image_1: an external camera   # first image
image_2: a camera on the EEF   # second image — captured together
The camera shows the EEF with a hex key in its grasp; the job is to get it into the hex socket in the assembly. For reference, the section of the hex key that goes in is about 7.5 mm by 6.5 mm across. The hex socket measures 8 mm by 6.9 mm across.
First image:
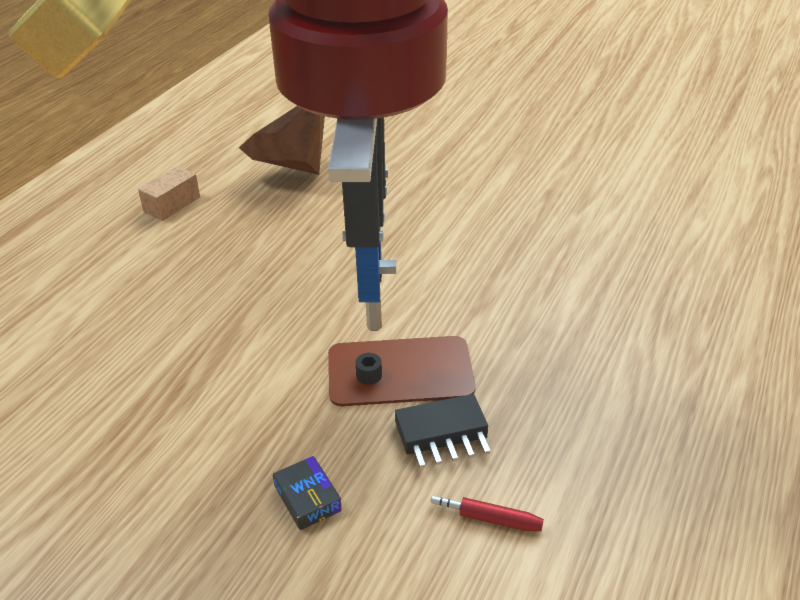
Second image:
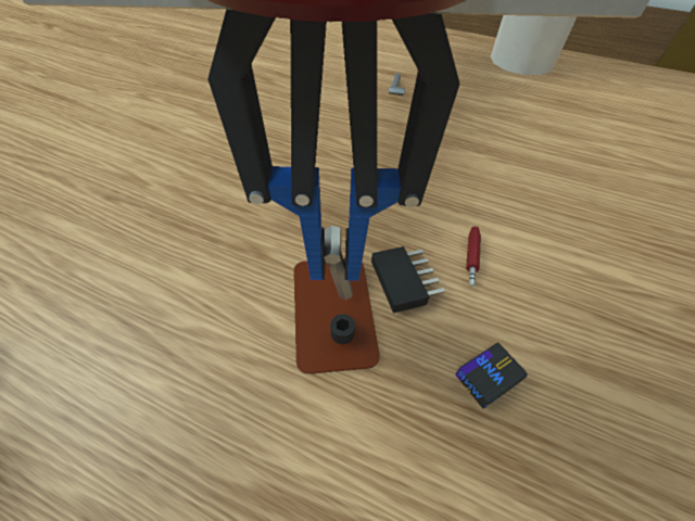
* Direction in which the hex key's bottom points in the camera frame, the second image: [0.17, 0.59, 0.79]

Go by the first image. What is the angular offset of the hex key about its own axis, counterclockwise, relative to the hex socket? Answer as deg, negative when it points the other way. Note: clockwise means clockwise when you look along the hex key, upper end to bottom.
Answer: -7

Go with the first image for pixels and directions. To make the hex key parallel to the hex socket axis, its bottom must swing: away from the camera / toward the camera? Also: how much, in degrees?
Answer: Away, 11 deg

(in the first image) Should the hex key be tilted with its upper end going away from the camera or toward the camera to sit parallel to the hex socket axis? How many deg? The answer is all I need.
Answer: Toward, 11 deg

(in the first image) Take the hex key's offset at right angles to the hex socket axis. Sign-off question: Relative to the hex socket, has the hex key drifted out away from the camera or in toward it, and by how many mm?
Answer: In toward the camera, 1.6 mm

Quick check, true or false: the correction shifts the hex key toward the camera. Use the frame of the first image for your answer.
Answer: False
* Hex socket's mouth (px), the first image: [368, 361]
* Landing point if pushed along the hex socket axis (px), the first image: [375, 363]
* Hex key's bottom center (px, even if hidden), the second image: [346, 294]
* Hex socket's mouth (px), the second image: [342, 324]
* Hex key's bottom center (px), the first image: [374, 328]
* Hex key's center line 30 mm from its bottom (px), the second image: [334, 257]
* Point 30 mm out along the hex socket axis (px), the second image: [343, 294]
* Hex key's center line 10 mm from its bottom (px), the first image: [373, 310]
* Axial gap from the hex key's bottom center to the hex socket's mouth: 24.5 mm
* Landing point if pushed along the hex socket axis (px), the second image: [345, 318]
